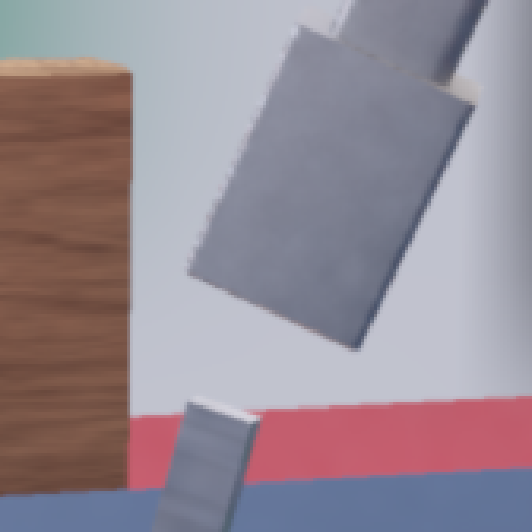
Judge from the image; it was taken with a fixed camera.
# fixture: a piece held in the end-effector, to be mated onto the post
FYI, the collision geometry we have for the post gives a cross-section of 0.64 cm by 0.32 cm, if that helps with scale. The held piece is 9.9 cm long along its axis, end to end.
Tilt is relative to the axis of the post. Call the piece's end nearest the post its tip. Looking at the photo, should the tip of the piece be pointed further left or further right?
It should be pointed further right.
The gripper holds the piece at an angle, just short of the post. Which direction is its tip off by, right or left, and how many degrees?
Left, 9 degrees
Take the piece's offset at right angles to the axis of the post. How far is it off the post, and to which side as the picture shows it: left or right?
2 mm to the right
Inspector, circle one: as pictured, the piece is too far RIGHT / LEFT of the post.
Right
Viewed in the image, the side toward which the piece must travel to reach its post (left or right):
Left
